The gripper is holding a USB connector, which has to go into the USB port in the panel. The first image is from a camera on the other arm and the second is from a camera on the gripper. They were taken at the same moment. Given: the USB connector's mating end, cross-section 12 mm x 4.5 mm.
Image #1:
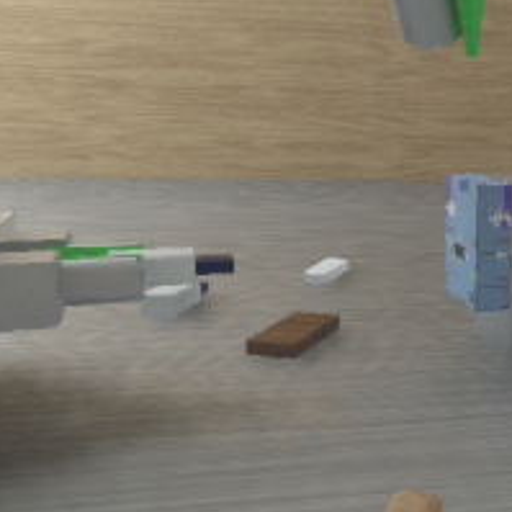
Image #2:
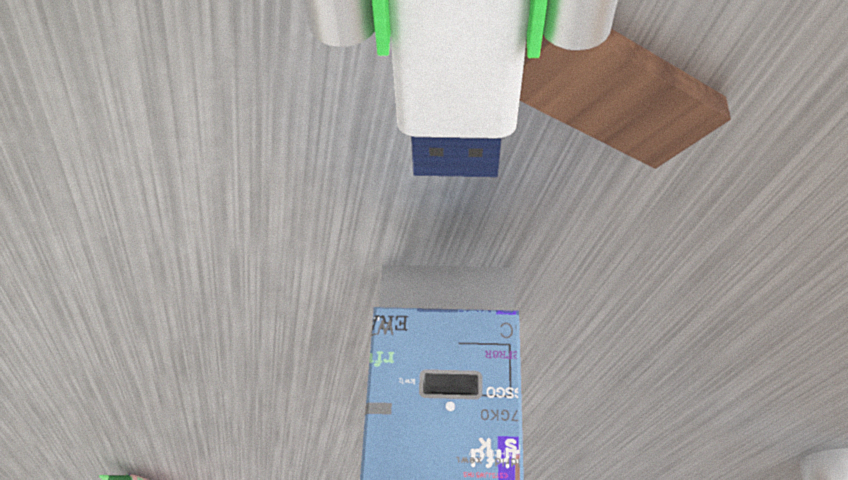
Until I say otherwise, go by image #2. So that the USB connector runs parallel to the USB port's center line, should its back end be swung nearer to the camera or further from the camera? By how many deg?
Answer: 0°
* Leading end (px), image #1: (233, 263)
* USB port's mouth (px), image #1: (458, 251)
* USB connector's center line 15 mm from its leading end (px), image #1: (185, 265)
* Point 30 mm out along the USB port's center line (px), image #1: (382, 255)
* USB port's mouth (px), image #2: (450, 384)
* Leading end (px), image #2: (455, 164)
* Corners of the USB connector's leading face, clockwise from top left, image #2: (414, 151), (497, 153), (498, 178), (412, 176)
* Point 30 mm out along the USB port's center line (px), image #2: (452, 326)
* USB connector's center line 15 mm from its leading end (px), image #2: (457, 92)
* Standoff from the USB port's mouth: 82 mm
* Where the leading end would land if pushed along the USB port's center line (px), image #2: (450, 383)
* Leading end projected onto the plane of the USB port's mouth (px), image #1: (458, 251)
